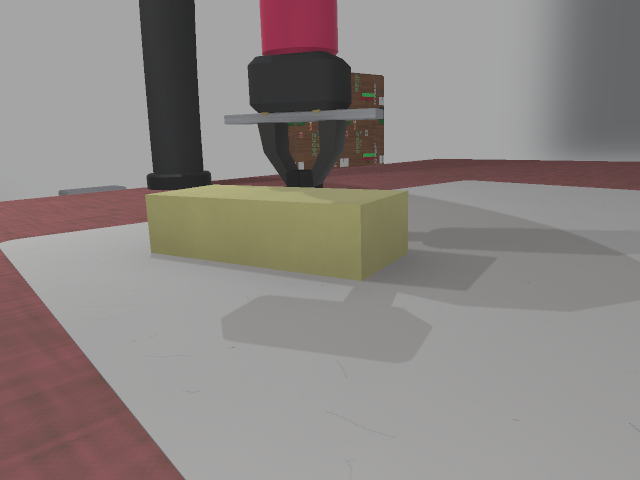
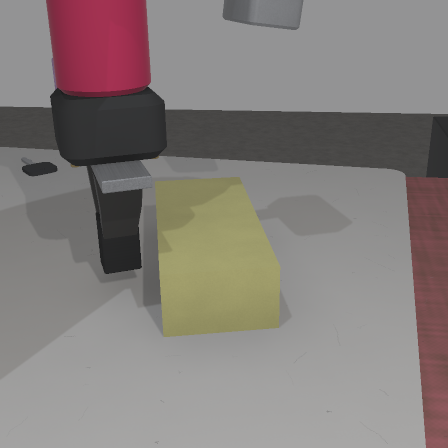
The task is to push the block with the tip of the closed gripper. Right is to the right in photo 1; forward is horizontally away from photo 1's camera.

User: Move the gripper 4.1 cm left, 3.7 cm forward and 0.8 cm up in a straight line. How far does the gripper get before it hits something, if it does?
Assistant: All the way
